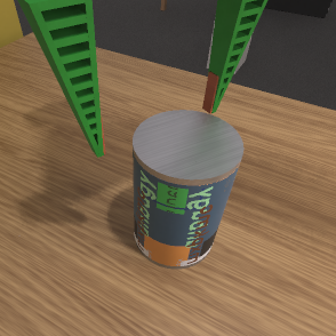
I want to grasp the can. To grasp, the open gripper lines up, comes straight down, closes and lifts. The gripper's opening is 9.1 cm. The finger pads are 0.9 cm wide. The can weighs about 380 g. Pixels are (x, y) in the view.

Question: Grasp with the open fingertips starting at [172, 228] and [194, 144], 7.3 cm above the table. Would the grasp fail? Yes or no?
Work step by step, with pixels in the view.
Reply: Way in: clear.
The fingers overlap it by 3.7 cm from their tips.
Width at the pads: 7.3 cm
Once gripped, the pads press on it head-on.
Weight: about 380 g
Center of mass: [179, 195], 0.3 cm horizontally from the middle of where it's gripped
The pads can hold that.
Answer: No
